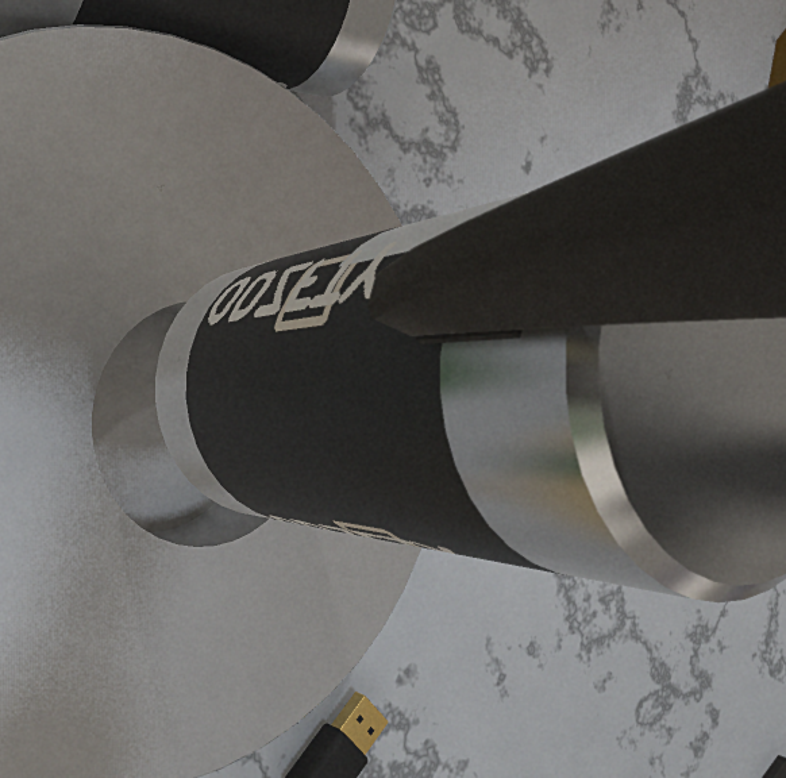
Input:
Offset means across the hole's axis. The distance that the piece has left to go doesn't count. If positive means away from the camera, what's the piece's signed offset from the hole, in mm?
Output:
-5.4 mm

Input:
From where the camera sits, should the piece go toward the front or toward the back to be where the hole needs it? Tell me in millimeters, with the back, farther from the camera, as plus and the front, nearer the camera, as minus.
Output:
+5.4 mm

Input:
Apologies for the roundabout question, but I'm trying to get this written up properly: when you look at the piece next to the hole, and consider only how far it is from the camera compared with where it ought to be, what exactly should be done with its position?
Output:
Move it farther from the camera

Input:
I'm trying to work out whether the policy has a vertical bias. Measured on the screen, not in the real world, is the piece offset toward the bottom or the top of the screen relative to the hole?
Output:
Top

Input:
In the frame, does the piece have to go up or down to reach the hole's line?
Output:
It has to go down in the frame.
